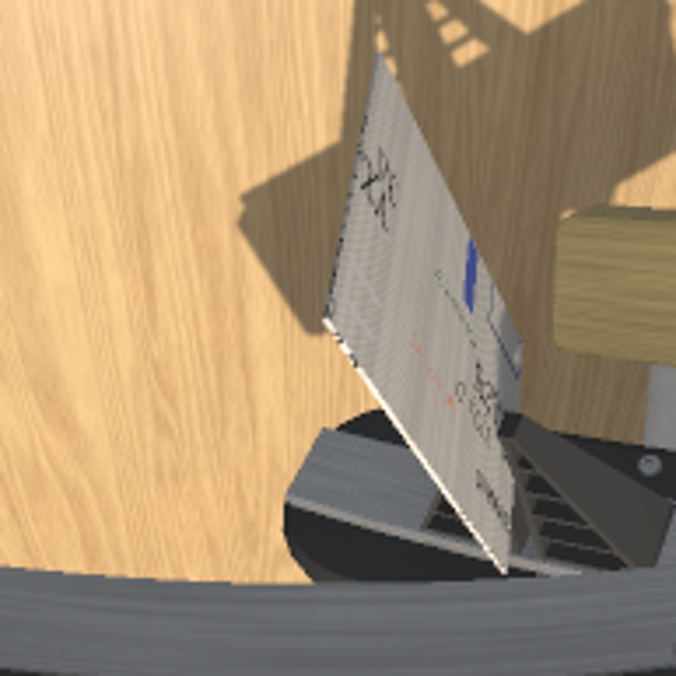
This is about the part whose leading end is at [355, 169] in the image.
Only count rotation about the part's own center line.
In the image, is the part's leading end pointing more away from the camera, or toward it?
Toward

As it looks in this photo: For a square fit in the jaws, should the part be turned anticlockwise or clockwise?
Clockwise

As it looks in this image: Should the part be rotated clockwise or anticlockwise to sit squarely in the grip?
Clockwise

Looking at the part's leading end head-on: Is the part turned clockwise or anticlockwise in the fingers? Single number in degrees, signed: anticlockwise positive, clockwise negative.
18

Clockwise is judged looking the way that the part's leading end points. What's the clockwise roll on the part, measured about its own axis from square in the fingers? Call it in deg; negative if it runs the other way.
18
